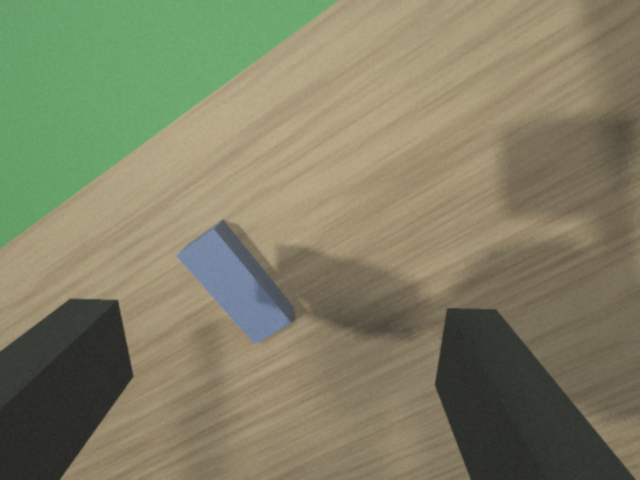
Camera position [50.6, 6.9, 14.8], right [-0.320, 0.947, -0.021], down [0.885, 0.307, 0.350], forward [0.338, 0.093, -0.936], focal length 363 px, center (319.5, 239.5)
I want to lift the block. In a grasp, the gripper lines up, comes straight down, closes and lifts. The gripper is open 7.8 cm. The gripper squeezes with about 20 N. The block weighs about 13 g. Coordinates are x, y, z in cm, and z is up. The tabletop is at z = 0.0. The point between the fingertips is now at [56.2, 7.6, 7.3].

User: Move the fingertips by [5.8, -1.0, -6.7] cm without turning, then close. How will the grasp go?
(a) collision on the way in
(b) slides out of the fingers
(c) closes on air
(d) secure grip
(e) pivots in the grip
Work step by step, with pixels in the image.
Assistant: Open fingertips: [161, 345] and [325, 349]
Their height above the table: 0.6 cm
Way in: clear.
The fingers overlap it by 0.7 cm from their tips.
They meet a corner or a slope.
That's too steep for friction to hold.
Answer: b

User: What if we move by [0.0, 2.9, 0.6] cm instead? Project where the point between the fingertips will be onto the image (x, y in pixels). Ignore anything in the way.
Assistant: [396, 392]

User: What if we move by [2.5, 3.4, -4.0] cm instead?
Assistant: [362, 355]
